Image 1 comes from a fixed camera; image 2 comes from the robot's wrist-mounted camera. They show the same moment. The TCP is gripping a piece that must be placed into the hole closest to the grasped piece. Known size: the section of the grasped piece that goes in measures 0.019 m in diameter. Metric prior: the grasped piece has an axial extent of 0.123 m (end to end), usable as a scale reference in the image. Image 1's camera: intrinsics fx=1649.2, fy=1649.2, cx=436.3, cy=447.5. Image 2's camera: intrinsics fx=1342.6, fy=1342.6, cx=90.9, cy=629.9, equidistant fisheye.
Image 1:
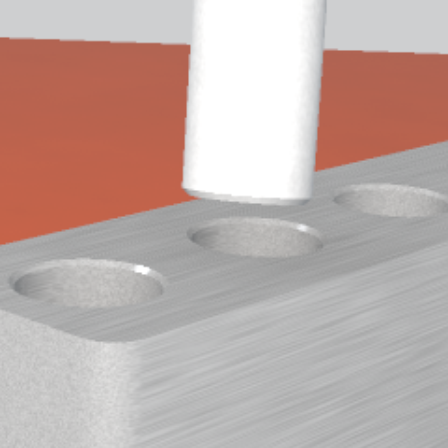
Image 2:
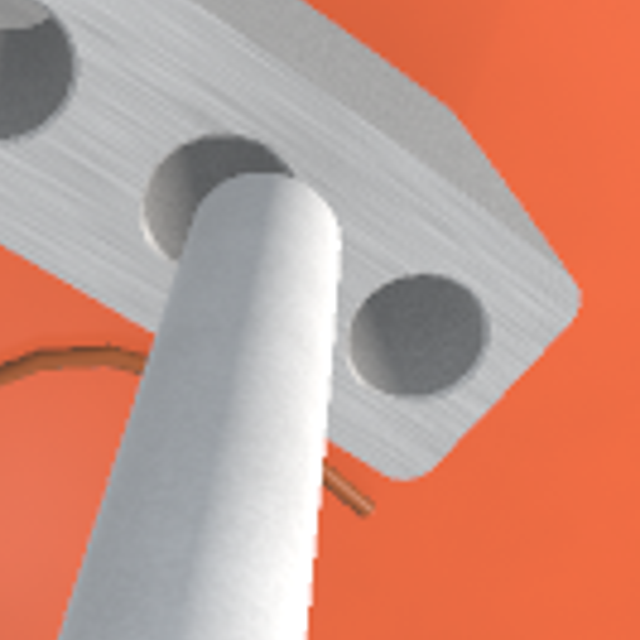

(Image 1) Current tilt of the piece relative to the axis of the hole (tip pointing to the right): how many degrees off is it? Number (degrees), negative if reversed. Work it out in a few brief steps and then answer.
Tip at (247, 199)
20 mm back along its center line: (256, 59)
If it were straight, that would be at (252, 61)
The difference has a component of 3.8 px to the right
At about 7.07 px/mm, that's 3.8 / 7.07 = 0.5 mm
Its tail end leans asin(0.5 / 20) = 1° that way, so its tip points to the left
=> -1
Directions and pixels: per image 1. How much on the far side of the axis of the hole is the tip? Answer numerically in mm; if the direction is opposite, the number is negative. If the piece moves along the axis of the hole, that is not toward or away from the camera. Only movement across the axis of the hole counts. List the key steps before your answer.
Image 1: tip at (247, 199), hole at (257, 236)
Image 2: tip at (265, 238), hole at (220, 208)
Let g be the gap along the axis, d the offset away from image 1's camera, and s the offset to the right in image 1
s ≈ -1.8 mm
In image 1 it looks 5.3 mm out along the axis: 0.96 g + 0.27 d = 5.3
In image 2 it looks 4.7 mm across the axis (right is positive): -0.99 d + 0.16 s = 4.7
Solving: g = 6.9 mm, d = -5.0 mm
=> -5.0
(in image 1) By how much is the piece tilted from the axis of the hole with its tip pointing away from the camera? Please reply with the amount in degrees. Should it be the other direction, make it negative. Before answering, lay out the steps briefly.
If it were straight, the piece would be seen about 75° from end-on
It's seen about 87° from end-on
Its tail end leans 87 - 75 = 12° further from the camera, so its tip points nearer to the camera
=> -12
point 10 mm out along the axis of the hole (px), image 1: (260, 171)
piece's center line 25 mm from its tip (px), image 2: (248, 327)
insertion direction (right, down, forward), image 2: [-0.01, -0.66, 0.76]
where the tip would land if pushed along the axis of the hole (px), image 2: (259, 217)
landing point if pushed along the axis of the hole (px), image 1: (245, 245)
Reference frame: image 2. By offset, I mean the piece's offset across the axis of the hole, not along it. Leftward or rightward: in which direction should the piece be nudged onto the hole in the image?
Leftward
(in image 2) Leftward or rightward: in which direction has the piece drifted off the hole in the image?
Rightward
